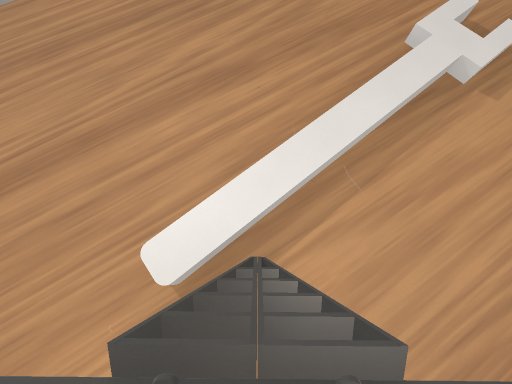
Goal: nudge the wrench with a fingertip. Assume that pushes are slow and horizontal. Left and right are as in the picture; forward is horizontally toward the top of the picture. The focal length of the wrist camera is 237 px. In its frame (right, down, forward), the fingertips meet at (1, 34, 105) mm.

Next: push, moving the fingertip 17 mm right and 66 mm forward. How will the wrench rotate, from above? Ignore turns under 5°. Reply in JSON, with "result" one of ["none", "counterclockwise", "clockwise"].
{"result": "clockwise"}

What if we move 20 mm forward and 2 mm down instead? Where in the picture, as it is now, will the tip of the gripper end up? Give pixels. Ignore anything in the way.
(257, 224)

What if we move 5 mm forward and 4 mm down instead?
(257, 257)

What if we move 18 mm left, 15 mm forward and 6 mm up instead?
(215, 231)

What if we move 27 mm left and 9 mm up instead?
(192, 267)
